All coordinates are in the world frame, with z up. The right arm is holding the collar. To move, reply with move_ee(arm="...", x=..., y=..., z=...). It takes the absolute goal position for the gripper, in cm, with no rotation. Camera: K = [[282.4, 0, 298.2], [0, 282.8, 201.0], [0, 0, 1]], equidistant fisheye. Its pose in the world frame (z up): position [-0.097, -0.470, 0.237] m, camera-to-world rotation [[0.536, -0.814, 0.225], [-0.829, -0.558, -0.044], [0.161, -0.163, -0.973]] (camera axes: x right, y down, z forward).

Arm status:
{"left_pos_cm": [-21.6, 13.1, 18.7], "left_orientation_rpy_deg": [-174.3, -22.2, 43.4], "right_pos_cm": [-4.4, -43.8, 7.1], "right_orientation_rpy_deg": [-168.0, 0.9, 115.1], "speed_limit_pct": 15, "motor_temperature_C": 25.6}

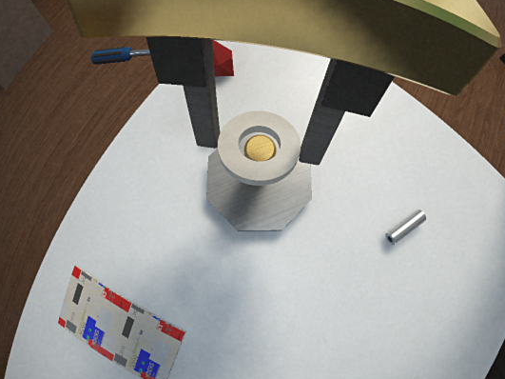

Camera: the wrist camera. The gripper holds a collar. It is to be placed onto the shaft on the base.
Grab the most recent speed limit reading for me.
15%
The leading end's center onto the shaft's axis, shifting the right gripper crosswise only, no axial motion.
move_ee(arm="right", x=-3.4, y=-43.3, z=7.1)
